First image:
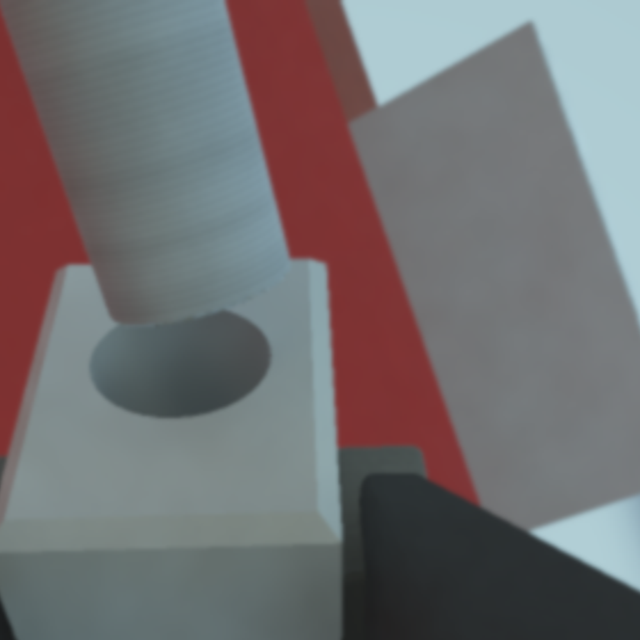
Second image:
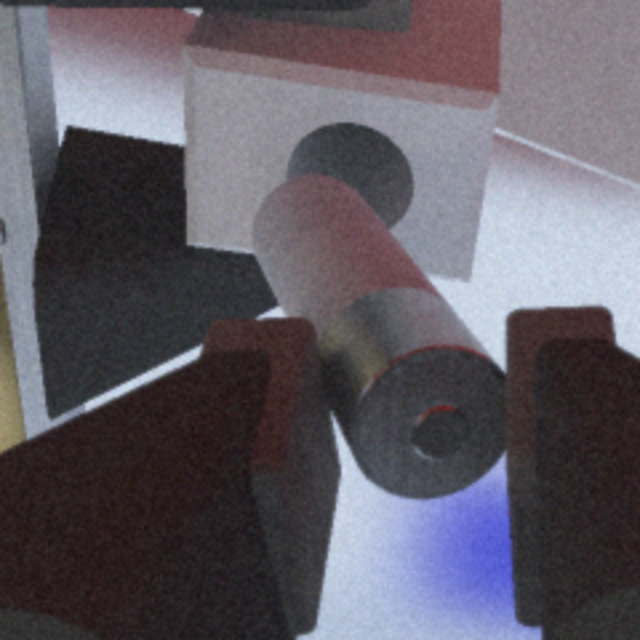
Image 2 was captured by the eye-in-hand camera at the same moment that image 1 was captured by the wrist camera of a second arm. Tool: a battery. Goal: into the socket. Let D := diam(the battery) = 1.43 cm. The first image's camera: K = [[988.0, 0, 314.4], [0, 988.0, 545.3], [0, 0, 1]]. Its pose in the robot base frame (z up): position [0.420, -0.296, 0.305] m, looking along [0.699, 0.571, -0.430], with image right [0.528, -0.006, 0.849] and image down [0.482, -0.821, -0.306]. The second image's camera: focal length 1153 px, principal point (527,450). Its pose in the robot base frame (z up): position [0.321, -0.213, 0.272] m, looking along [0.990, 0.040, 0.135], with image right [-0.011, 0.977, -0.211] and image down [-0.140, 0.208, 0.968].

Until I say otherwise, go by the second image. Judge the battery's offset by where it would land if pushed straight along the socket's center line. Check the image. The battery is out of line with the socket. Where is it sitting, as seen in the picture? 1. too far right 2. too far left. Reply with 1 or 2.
2
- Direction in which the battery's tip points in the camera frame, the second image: [-0.35, -0.47, 0.81]
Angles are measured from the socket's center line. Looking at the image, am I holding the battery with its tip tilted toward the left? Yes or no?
Yes
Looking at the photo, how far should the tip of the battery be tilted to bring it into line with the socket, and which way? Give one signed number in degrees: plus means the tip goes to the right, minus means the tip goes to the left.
16°
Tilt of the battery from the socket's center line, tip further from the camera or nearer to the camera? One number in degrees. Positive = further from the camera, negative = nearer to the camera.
+15
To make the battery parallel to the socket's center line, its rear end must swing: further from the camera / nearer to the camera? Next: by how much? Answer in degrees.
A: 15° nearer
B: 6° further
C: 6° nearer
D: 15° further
D
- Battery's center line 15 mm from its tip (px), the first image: (137,82)
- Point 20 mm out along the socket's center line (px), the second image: (331,268)
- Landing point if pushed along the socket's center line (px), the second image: (322,199)
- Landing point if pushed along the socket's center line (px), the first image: (211,381)
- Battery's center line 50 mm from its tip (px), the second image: (436,427)
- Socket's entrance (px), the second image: (350,182)
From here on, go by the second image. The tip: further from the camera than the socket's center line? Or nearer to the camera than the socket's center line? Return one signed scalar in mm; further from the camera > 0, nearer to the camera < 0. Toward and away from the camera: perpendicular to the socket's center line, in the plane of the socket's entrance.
+3
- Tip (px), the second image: (313,234)
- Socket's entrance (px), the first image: (180,358)
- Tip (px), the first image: (201,293)
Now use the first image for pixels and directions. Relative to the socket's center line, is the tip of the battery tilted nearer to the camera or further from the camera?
Nearer
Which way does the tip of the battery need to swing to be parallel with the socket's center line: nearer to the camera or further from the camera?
Further
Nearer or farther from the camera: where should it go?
farther
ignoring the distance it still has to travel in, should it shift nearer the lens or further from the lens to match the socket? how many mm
further from the lens, 4 mm
